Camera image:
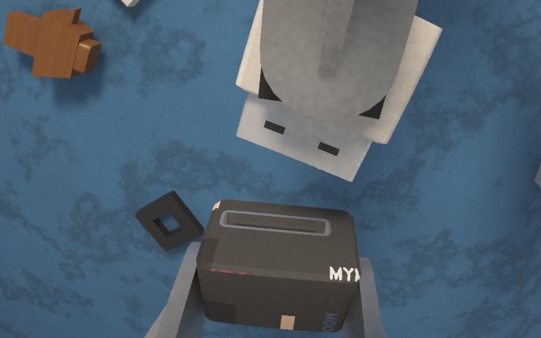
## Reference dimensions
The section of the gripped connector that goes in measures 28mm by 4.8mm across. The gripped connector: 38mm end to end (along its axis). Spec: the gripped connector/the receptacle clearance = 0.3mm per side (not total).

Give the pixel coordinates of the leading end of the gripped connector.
(295, 154)
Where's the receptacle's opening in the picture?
(275, 222)
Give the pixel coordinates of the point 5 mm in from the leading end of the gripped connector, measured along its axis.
(302, 135)
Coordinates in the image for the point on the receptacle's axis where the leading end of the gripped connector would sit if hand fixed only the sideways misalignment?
(281, 146)
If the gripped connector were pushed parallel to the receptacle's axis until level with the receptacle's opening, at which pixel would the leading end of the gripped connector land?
(287, 232)
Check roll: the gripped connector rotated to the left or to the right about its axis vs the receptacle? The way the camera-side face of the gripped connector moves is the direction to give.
left
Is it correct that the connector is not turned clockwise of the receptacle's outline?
No
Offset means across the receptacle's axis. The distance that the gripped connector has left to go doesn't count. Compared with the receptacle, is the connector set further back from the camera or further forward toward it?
Further forward
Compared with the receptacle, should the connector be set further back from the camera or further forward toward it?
Further back
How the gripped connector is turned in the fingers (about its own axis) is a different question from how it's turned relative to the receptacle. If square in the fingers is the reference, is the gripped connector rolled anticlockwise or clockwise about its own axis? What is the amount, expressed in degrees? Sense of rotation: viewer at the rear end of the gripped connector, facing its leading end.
clockwise, 7.3 degrees
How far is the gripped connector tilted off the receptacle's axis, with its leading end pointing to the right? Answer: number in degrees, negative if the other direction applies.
-13.3
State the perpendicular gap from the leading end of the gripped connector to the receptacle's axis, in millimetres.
4.9 mm
